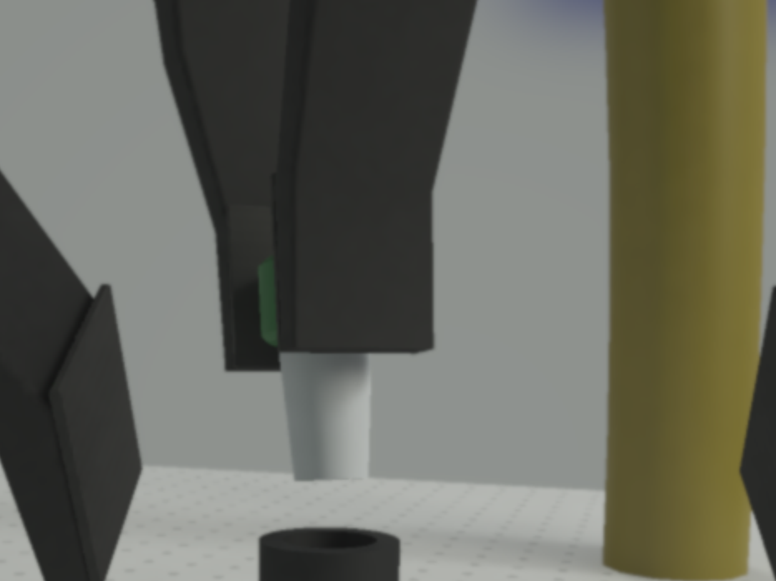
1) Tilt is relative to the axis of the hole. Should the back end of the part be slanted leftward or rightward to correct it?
It should be slanted rightward.

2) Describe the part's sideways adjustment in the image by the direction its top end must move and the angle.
Right, 4°

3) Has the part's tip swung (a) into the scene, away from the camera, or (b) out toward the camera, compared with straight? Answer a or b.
b

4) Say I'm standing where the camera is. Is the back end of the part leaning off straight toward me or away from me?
Away
